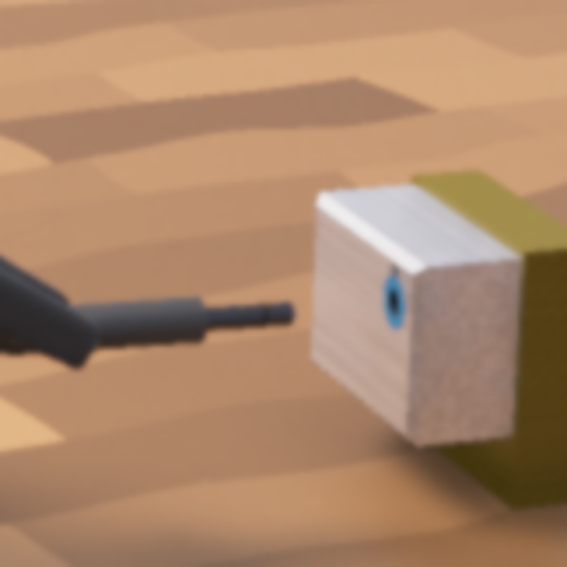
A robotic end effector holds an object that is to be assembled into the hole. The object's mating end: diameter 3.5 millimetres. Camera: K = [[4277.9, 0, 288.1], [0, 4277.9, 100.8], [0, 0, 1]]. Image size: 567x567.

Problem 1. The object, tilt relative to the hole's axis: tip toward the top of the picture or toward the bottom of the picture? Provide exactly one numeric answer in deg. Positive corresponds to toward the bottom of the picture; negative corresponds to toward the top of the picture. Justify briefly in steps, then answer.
Tip at (293, 313)
20 mm back along its center line: (158, 322)
If it were straight, that would be at (158, 326)
The difference has a component of 3.6 px toward the top of the picture
At about 7.3 px/mm, that's 3.6 / 7.3 = 0.5 mm
Its rear end leans asin(0.5 / 20) = 1° that way, so its tip points toward the bottom of the picture
Answer: 1
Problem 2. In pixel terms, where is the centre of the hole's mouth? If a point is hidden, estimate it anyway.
(394, 302)
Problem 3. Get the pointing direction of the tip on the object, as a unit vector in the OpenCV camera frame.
[0.92, -0.04, 0.38]
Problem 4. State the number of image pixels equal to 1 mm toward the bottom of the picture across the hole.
7.2
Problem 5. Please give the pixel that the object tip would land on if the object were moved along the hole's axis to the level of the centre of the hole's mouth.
(388, 304)
